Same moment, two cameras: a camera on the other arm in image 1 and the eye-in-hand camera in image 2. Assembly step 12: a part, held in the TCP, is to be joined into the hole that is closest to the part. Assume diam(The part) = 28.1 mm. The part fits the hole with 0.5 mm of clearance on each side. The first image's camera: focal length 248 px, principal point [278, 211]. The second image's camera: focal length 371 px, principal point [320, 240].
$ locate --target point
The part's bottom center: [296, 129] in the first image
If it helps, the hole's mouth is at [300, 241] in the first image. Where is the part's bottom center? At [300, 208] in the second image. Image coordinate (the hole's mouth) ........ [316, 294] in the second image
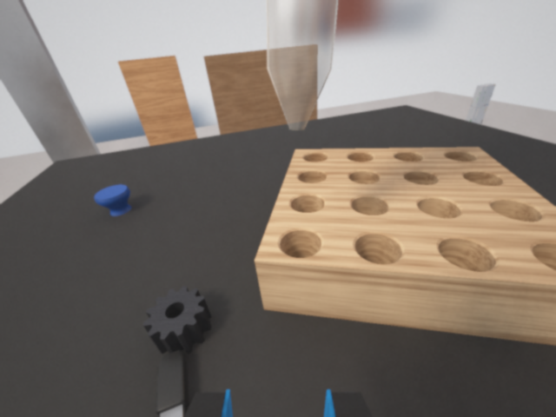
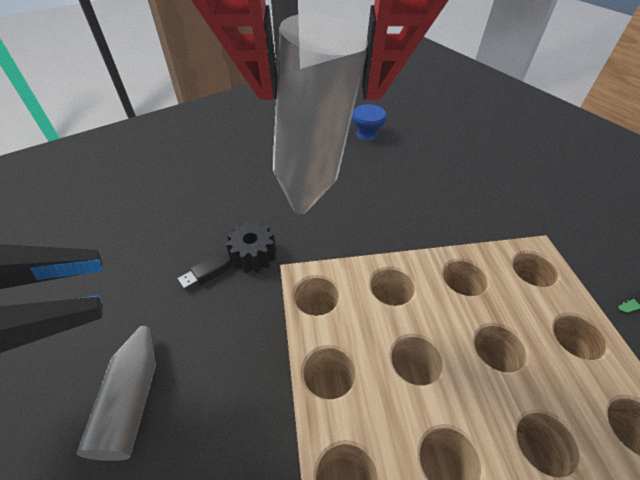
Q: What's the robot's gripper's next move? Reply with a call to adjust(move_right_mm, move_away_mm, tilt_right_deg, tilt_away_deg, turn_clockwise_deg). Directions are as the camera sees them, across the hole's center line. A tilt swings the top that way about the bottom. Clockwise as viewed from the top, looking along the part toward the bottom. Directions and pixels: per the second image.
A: adjust(8.1, 3.0, -7, 3, 0)
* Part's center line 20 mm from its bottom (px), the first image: [298, 82]
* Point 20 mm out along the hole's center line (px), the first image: [299, 218]
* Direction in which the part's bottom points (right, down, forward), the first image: [0.00, 0.88, 0.47]
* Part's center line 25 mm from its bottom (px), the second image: [305, 168]
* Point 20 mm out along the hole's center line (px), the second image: [316, 276]
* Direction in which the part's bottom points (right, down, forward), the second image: [-0.14, 0.62, 0.77]
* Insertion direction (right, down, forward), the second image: [-0.01, 0.66, 0.75]
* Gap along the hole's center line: 80.0 mm
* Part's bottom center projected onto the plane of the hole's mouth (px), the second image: [303, 299]
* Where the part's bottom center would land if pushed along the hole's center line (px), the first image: [302, 250]
